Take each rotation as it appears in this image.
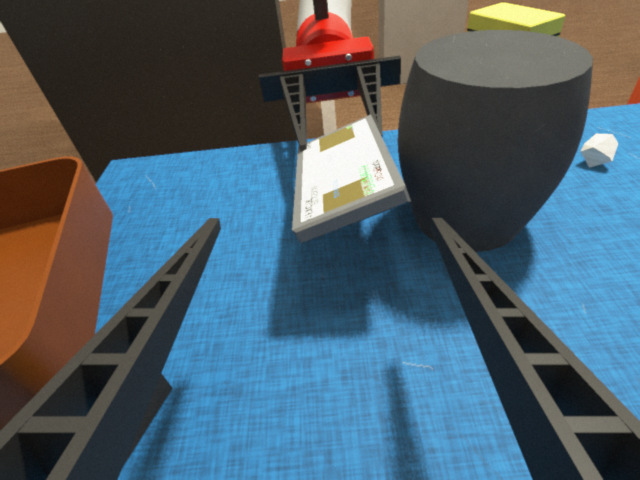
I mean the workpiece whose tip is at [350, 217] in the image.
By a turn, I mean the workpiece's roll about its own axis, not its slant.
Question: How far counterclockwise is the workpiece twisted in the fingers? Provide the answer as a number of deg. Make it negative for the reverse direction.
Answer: 17

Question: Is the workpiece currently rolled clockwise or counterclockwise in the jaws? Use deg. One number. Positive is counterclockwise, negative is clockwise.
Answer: 17
